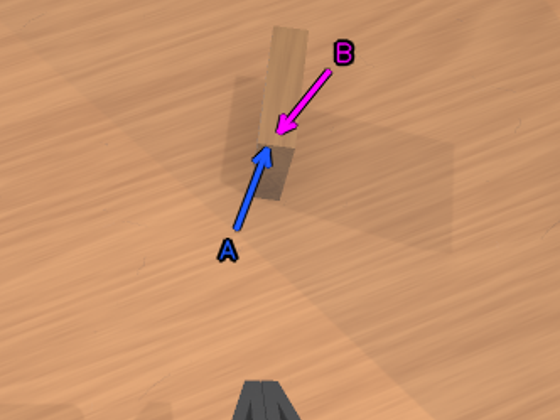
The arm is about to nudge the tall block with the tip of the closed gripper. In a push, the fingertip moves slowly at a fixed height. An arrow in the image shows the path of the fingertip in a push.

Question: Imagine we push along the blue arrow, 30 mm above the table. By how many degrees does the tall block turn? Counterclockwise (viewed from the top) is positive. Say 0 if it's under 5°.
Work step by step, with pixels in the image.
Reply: The push goes from (236, 228) to (266, 150).
In the image, it goes mostly up.
The center of mass is at (276, 120). Projected to the push's height, it's at (275, 126).
The push's line passes through the center of mass.
Pushing up, through the center of mass, slides it with almost no turn.
Answer: 0
